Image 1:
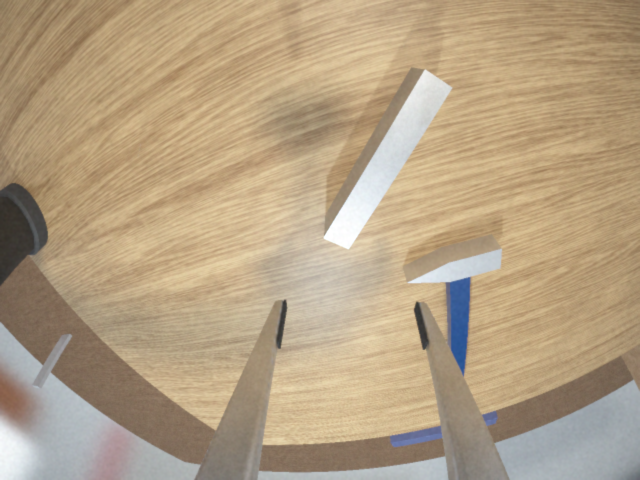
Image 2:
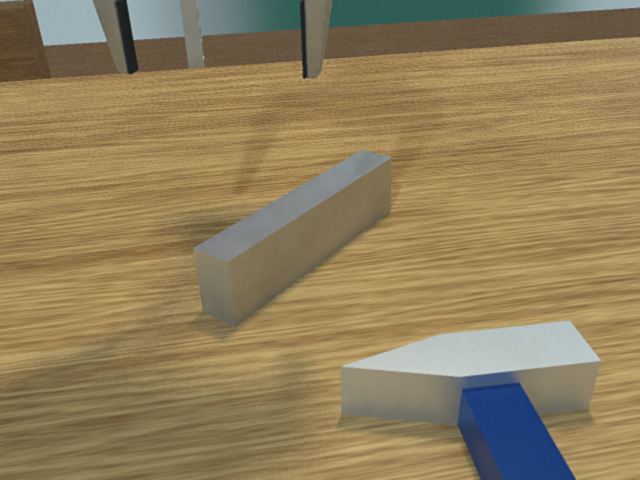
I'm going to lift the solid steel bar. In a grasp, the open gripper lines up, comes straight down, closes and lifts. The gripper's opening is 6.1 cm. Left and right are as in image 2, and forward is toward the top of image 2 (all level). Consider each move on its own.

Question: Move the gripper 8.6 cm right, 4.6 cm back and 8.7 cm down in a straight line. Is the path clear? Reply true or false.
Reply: false

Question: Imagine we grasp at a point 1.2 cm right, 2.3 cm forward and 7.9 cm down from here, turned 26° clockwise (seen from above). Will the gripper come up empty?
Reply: No

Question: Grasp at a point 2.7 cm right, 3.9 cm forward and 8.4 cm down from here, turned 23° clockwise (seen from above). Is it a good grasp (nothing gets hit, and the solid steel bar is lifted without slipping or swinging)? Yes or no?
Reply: Yes

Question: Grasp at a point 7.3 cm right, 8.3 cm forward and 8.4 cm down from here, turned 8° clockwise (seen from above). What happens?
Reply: It slips out as the fingers close.

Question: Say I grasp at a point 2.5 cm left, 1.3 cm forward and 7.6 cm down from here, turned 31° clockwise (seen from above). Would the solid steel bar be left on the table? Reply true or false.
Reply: true

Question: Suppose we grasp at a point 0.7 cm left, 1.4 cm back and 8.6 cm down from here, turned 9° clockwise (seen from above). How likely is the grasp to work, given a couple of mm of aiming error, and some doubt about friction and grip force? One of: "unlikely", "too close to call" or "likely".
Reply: unlikely
